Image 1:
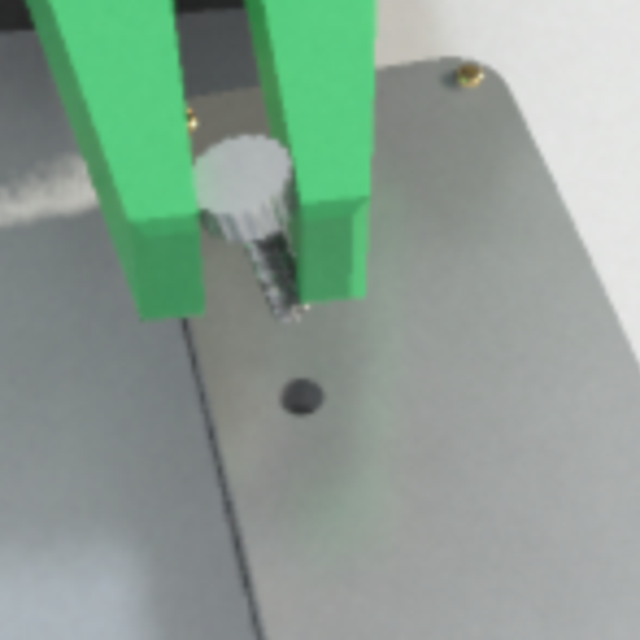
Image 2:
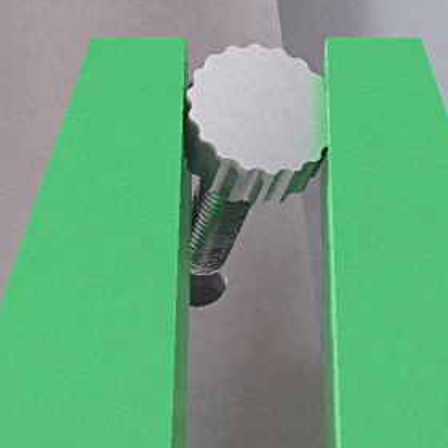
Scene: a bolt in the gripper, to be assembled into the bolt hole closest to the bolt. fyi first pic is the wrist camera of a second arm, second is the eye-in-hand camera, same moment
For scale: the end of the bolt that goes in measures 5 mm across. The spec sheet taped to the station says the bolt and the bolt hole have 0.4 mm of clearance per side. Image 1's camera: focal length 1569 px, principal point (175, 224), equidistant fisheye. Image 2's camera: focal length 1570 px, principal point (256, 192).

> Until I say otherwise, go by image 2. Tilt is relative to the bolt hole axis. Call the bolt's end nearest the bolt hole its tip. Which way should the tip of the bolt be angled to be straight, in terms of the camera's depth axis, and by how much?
Toward the camera, 2°

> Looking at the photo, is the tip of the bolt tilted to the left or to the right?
To the left.

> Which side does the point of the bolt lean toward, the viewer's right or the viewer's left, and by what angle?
The viewer's left, 13°

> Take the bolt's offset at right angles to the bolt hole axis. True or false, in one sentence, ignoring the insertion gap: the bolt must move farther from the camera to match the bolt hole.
True, it must move farther from the camera.
